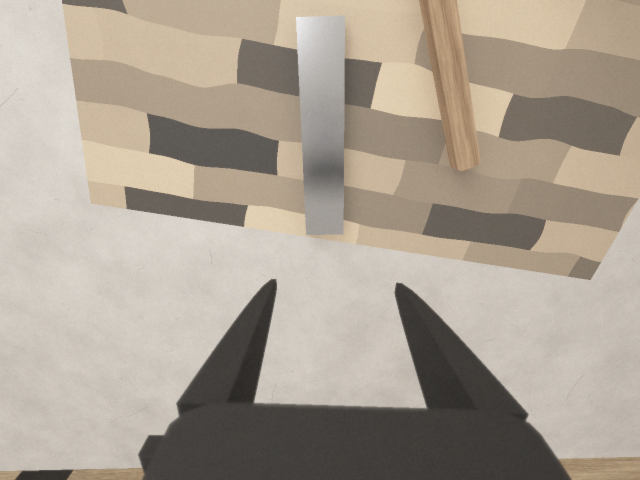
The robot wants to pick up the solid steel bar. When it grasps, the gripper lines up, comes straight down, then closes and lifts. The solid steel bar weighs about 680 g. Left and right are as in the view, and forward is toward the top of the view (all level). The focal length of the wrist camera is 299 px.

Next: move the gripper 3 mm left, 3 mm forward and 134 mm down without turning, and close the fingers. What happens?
It swings in the fingers, since they grip too far from its center of mass.

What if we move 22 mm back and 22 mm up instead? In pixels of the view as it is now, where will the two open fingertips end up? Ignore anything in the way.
(273, 343) and (400, 347)

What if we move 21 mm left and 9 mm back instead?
(240, 296) and (356, 300)

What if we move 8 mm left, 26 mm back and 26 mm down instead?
(272, 297) and (370, 300)

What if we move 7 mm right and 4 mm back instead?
(289, 290) and (407, 293)
